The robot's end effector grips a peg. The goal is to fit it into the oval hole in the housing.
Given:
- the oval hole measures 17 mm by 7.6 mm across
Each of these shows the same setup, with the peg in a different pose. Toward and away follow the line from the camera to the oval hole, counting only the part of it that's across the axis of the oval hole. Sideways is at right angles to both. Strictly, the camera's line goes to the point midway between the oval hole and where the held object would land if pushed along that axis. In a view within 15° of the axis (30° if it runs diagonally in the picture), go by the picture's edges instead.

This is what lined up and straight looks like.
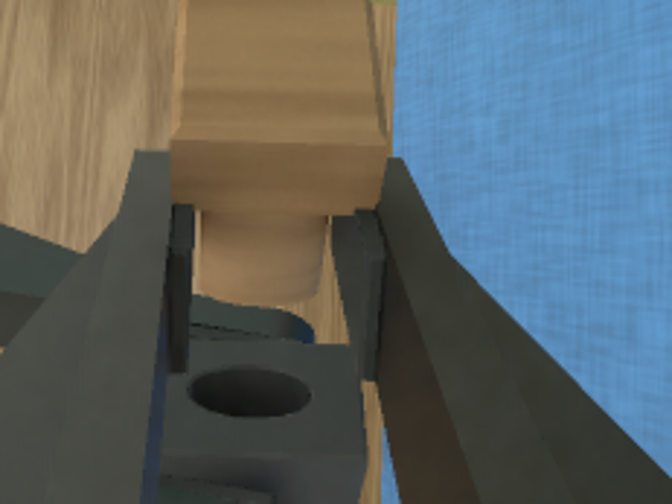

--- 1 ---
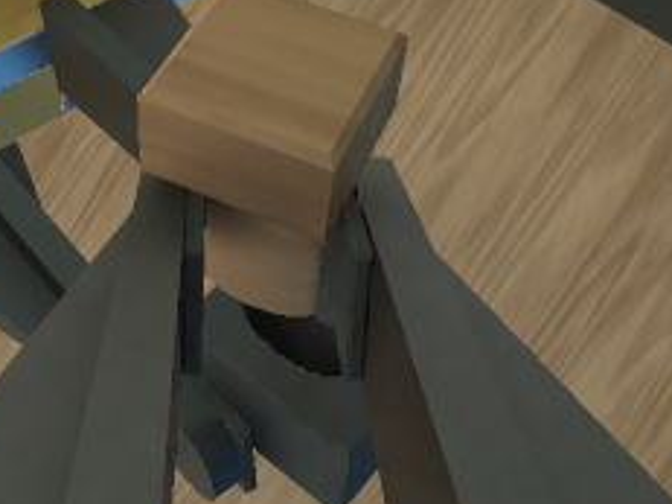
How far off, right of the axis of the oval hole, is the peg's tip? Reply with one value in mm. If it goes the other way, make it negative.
-5.4
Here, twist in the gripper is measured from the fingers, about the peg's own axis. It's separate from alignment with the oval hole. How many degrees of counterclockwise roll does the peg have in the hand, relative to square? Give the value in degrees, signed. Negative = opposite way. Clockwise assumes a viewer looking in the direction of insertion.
-25
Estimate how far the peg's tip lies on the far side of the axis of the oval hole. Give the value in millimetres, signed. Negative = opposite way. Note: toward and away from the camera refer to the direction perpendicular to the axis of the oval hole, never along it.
-1.5
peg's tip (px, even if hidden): (258,290)
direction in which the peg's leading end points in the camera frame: [-0.01, 0.72, 0.70]

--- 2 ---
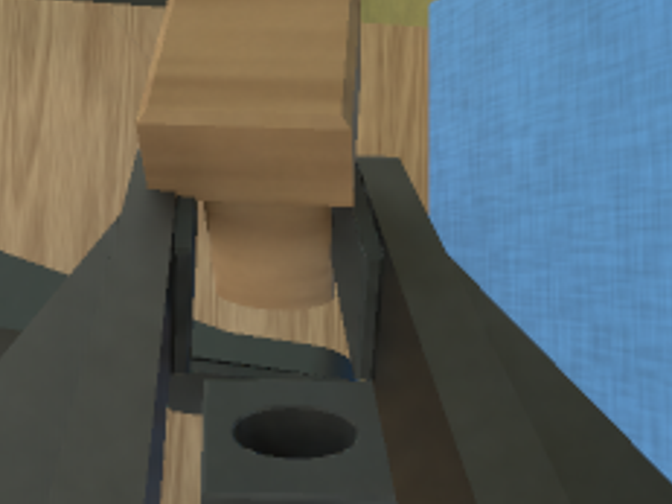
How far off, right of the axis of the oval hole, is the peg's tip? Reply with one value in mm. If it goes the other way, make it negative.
-3.4
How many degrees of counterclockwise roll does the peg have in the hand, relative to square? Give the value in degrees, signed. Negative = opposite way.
-7
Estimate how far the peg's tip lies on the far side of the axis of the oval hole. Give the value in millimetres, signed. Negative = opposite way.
2.6
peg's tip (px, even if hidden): (275,295)
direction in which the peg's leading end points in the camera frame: [0.10, 0.75, 0.65]

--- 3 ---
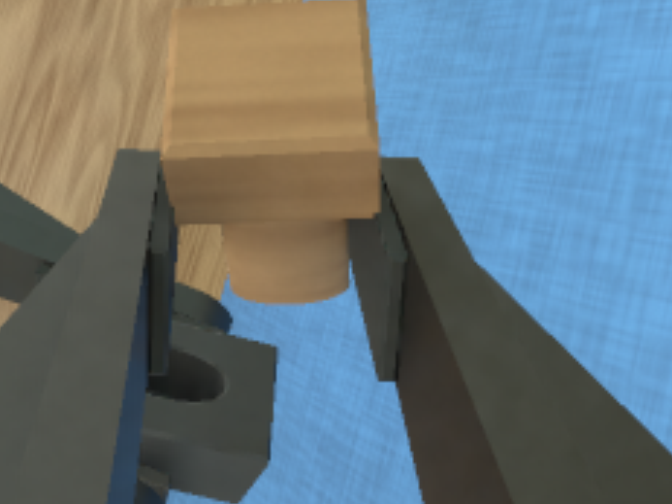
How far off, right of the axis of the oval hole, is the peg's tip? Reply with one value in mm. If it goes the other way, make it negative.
8.3
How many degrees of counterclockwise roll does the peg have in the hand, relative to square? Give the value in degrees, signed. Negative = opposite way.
0
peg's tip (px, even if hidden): (290,288)
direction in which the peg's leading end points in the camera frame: [0.12, 0.69, 0.72]

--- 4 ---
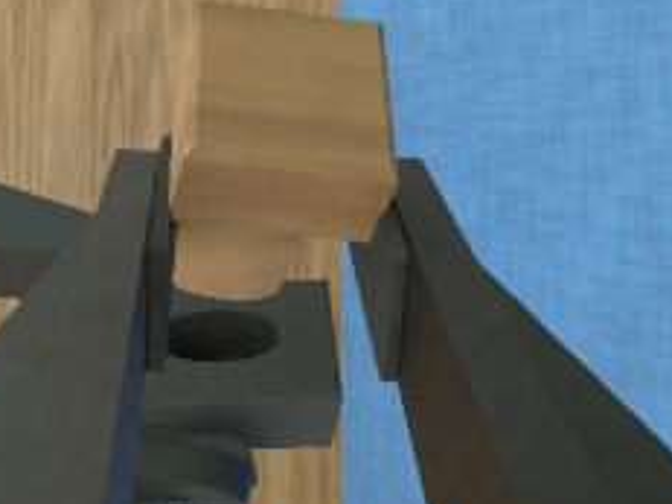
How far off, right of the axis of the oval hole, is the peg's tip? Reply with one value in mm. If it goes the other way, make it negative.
0.0
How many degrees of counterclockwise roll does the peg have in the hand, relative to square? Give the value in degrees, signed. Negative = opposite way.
0
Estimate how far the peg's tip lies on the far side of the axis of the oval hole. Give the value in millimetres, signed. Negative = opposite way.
0.0
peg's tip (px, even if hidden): (221,281)
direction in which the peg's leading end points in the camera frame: [-0.15, 0.64, 0.75]

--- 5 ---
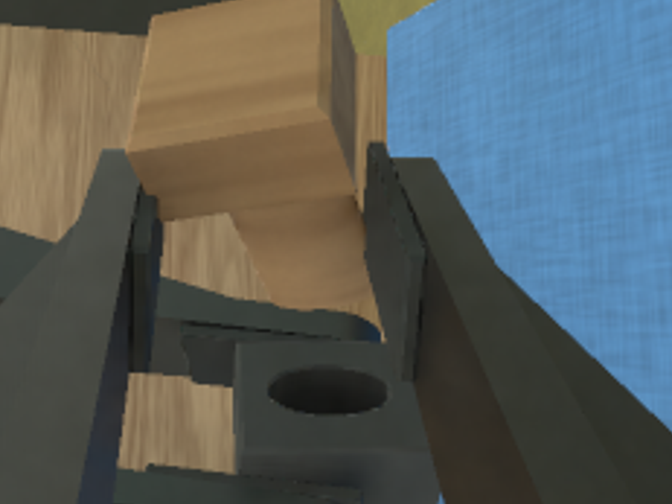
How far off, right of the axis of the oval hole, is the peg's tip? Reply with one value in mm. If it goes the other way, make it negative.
-2.0
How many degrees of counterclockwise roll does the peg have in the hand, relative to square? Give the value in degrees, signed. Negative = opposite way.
-4
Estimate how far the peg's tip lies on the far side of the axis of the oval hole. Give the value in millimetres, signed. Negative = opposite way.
-4.3
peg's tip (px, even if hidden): (327,293)
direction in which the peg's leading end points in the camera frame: [0.32, 0.72, 0.61]

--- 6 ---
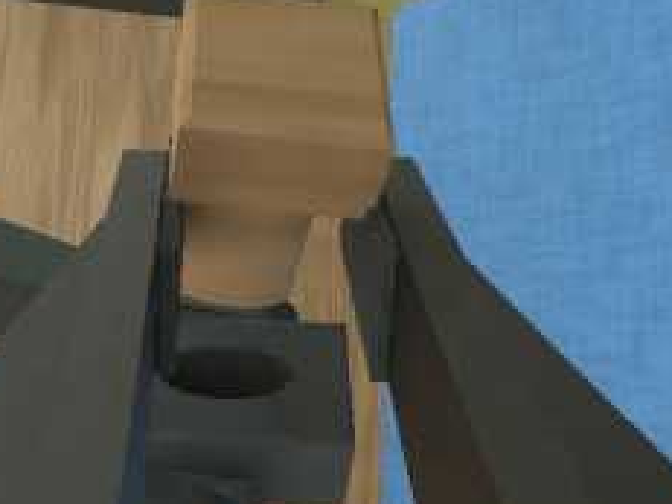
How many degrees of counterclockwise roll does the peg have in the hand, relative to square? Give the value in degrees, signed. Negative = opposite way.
0
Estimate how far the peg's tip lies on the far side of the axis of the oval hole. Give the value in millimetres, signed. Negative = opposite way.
4.9
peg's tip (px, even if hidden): (230,290)
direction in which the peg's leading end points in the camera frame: [-0.12, 0.72, 0.68]
